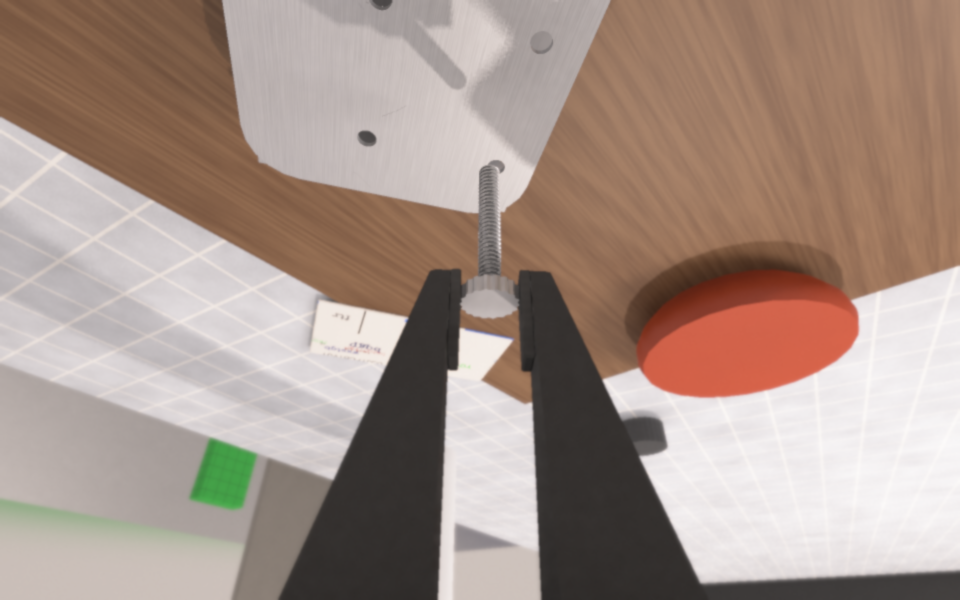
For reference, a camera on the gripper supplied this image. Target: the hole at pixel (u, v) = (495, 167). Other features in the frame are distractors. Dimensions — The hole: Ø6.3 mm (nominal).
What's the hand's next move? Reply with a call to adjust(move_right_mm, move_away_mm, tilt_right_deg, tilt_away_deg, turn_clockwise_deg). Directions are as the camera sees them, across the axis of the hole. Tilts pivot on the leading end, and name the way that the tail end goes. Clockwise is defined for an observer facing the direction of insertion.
adjust(2.1, 17.6, 0, -6, 0)
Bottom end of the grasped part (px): [489, 171]
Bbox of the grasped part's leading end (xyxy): [479, 164, 499, 178]
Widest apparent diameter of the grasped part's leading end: 20 px
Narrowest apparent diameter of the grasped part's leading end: 15 px
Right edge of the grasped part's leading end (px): [499, 171]
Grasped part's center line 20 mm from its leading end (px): [489, 226]
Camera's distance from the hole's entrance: 17.4 cm
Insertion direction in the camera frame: [0.01, -0.81, 0.59]
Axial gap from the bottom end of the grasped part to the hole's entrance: 23.6 mm
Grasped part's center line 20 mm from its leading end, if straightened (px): [489, 221]
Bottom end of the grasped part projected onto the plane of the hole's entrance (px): [488, 122]
